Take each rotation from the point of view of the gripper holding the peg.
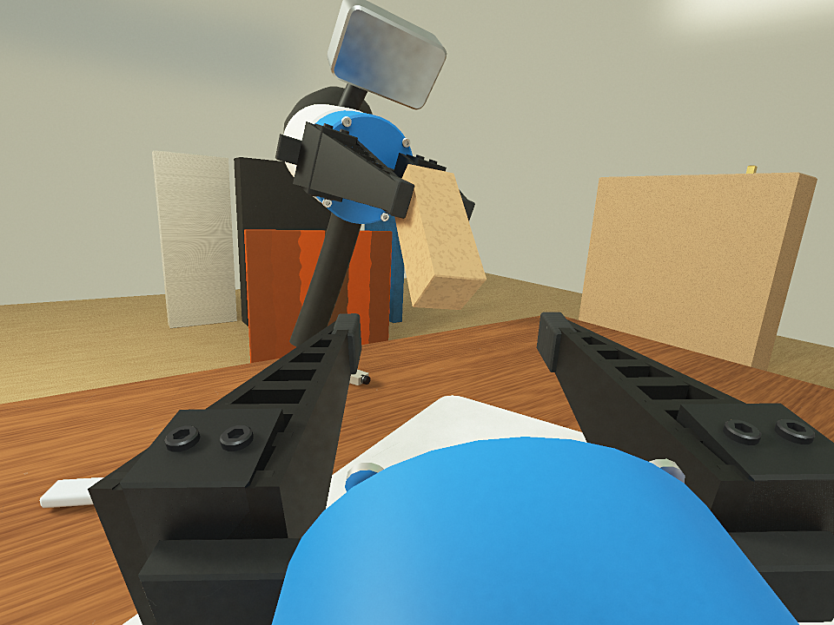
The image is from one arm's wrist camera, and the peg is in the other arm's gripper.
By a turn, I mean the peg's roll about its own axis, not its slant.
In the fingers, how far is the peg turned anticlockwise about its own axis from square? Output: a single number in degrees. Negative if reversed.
-7
